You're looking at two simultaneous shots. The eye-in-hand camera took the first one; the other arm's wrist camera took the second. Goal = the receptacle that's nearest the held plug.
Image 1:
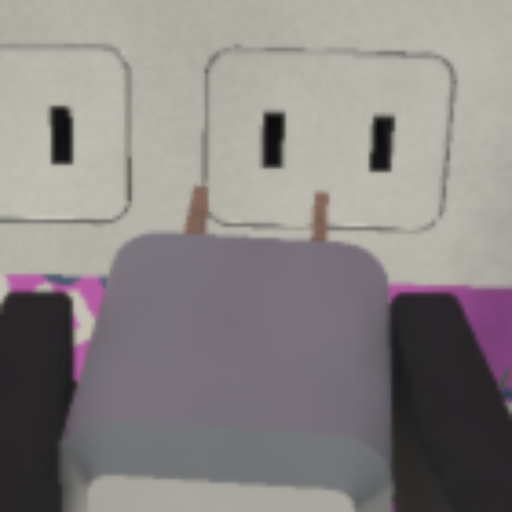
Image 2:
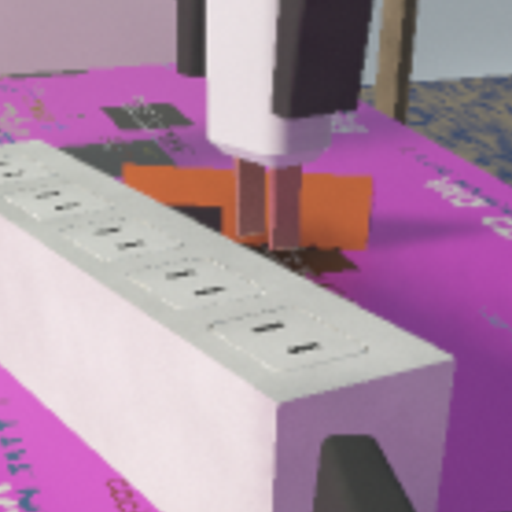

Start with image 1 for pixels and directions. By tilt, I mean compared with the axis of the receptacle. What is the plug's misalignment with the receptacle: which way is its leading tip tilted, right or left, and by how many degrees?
Right, 4 degrees

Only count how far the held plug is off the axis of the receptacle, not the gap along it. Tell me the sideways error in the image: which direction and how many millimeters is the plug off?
Left, 7.9 mm
